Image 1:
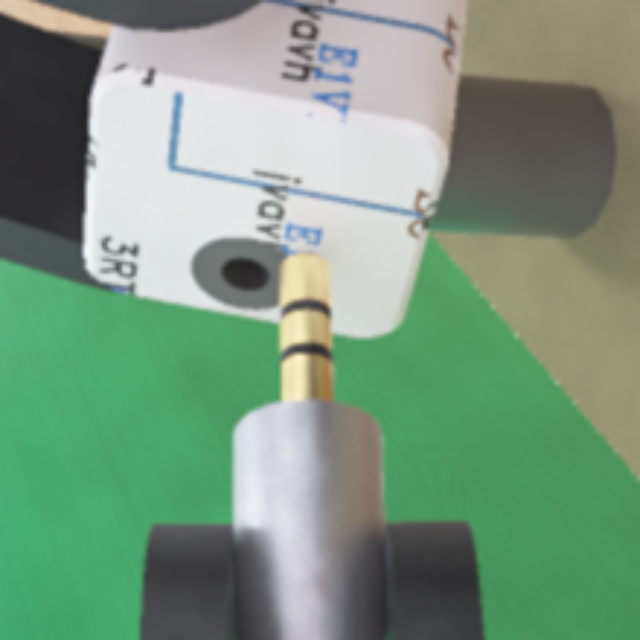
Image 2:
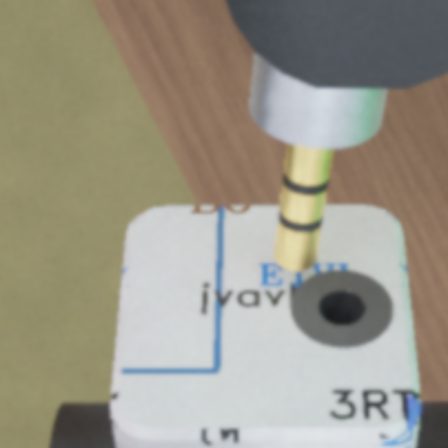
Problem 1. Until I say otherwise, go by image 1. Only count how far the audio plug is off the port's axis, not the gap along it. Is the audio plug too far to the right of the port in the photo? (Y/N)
Y

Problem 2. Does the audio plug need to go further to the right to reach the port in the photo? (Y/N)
N

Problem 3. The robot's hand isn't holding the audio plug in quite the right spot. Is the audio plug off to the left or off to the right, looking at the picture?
It's off to the right.

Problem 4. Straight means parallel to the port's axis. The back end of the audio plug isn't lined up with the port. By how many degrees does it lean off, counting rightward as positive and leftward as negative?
+9.4°

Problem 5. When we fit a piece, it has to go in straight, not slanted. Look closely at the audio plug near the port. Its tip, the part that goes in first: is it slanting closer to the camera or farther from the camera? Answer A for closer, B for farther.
A

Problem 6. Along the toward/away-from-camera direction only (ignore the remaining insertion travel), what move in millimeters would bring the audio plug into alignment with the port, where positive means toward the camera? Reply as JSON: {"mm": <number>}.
{"mm": -3.7}

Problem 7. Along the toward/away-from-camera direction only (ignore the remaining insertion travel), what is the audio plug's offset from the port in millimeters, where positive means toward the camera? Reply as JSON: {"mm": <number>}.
{"mm": 3.7}

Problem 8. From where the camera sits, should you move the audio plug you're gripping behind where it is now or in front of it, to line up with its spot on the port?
Behind
